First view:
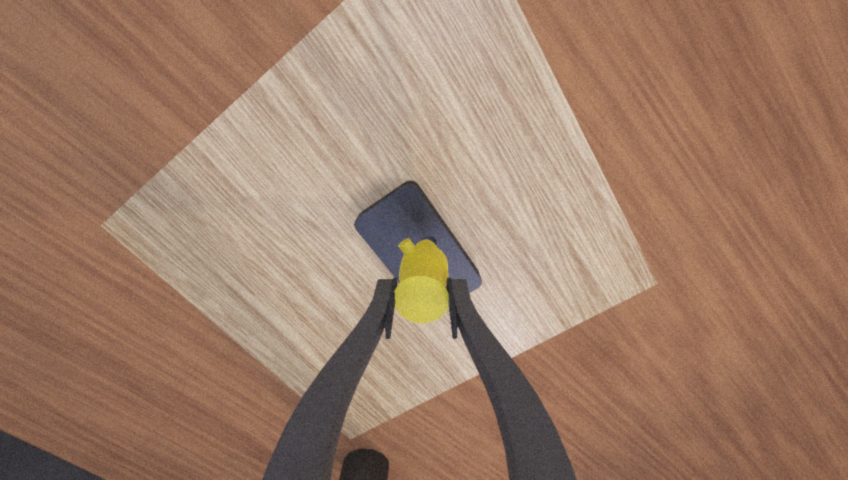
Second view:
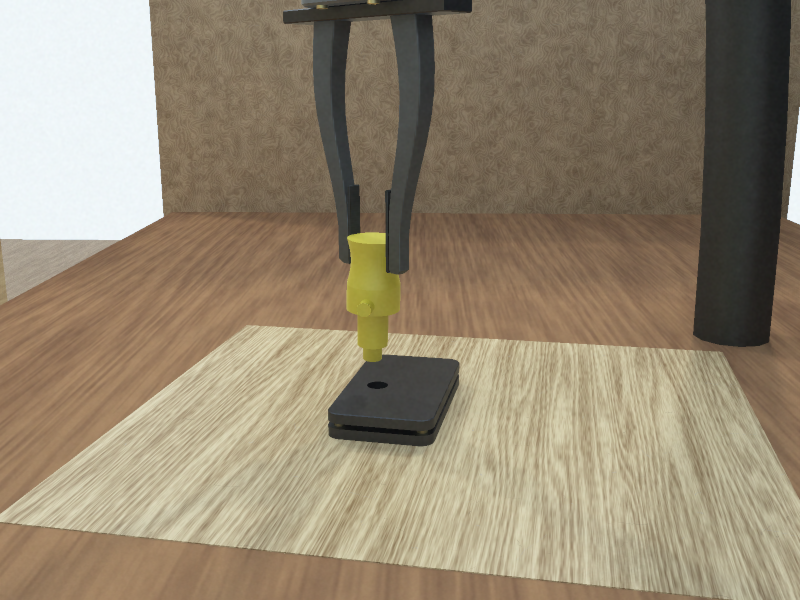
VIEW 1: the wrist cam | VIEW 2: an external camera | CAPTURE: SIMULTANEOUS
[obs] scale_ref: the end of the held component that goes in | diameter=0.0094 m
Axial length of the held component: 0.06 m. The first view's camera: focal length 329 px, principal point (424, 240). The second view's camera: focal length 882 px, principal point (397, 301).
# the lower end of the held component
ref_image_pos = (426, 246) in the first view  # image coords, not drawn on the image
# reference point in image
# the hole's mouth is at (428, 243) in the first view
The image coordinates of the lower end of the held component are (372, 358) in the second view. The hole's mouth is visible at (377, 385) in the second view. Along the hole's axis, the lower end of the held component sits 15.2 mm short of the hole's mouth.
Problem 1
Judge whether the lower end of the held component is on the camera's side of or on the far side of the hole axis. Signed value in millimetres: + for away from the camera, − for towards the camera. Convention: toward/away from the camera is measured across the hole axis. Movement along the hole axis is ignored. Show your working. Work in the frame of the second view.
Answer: The second view: tip at (372, 358), hole at (377, 385)
The first view: tip at (426, 246), hole at (428, 243)
Let g be the gap along the axis, d the offset away from the second view's camera, and s the offset to the right in the second view
s ≈ -2.4 mm
In the second view it looks 12.8 mm out along the axis: 0.94 g + 0.34 d = 12.8
In the first view it looks -1.5 mm across the axis (right is positive): 0.73 d - 0.68 s = -1.5
Solving: g = 15.2 mm, d = -4.3 mm
Final answer: -4.3

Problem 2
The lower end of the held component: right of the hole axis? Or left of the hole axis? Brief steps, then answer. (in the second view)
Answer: Tip at (372, 358), hole at (377, 385)
Gap along the axis ≈ 15.2 mm
Pushed straight in, it lands at (372, 388)
Its miss has a component of 5.0 px left
Scale that way ≈ 2.03 px/mm
Offset = 5.0 / 2.03 = 2.5 mm
Final answer: Left
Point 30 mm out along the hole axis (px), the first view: (429, 263)
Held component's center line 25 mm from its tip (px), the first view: (424, 264)
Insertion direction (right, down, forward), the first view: [0.01, -0.40, 0.92]
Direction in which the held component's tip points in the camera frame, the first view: [0.05, -0.39, 0.92]
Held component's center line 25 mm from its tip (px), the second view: (373, 309)
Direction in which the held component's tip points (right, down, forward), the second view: [-0.03, 0.96, 0.28]
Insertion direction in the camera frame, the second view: [0.00, 0.97, 0.25]
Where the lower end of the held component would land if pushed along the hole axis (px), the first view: (426, 236)
